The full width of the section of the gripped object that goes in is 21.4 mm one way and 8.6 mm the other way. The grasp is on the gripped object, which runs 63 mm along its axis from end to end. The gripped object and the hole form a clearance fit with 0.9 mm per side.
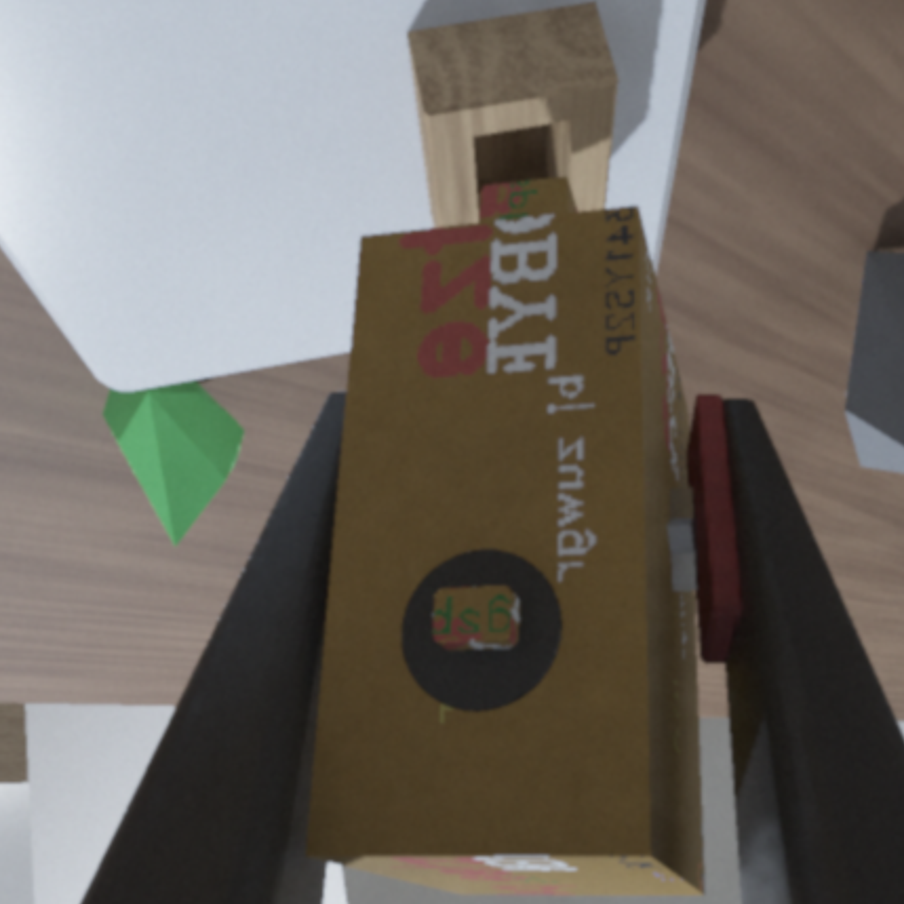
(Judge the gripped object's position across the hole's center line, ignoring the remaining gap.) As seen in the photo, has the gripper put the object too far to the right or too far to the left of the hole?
It has put it too far to the right.
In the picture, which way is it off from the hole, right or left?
right
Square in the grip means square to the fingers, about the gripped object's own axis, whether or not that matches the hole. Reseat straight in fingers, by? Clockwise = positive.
+13°
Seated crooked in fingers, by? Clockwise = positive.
-13°
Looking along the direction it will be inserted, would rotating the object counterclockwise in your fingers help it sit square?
No
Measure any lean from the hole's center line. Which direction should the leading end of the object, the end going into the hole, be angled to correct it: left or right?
left
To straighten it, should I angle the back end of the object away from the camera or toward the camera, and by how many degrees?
Away from the camera, 2 degrees
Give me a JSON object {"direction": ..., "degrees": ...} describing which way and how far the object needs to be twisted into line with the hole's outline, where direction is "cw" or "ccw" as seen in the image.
{"direction": "cw", "degrees": 13}
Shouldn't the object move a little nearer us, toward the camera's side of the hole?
No
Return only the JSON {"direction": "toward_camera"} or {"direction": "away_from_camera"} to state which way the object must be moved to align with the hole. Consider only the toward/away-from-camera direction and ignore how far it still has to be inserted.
{"direction": "away_from_camera"}
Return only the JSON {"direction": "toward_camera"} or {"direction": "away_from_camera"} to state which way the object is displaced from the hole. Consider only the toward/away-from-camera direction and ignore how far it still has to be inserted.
{"direction": "toward_camera"}
